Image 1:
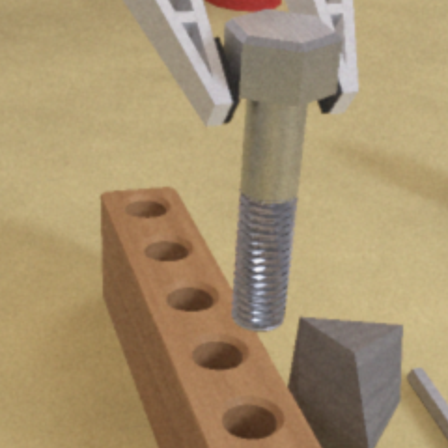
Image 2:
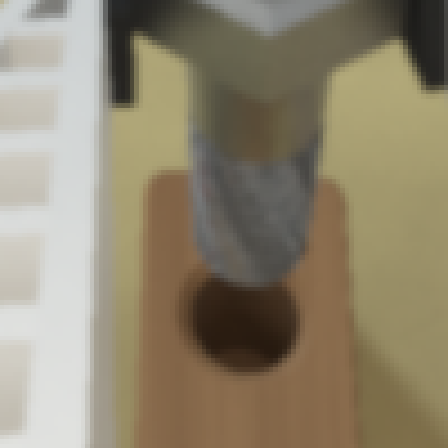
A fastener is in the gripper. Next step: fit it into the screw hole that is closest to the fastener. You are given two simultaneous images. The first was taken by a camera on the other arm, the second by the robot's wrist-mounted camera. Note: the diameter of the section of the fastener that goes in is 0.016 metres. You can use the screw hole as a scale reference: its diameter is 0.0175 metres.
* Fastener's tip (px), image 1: (257,318)
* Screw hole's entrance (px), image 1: (250,416)
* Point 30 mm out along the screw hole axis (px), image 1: (257,338)
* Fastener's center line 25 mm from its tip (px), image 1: (264,242)
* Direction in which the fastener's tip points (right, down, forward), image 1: [-0.08, 0.80, 0.60]
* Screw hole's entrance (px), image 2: (244,314)
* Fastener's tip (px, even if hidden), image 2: (250,231)
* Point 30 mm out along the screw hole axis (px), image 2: (247,245)
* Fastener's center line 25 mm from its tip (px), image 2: (253,156)
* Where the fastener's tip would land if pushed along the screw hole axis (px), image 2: (246,317)
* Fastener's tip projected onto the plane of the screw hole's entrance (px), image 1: (248,415)
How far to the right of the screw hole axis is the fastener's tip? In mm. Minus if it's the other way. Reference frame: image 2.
0
